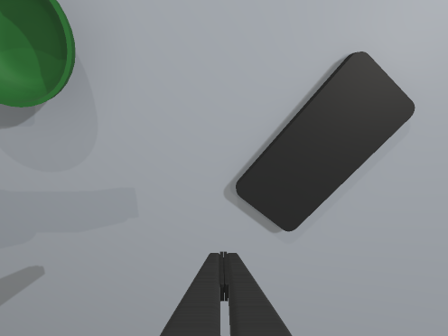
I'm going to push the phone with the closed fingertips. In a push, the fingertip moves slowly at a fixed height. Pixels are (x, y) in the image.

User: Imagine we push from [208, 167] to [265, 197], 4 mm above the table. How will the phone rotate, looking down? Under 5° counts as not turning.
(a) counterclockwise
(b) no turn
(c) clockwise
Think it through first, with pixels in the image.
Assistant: In the image, it goes mostly right.
The center of mass is at [319, 150].
The push's line passes below the center of mass.
Pushing right, below the center of mass, turns it counterclockwise.
Answer: a
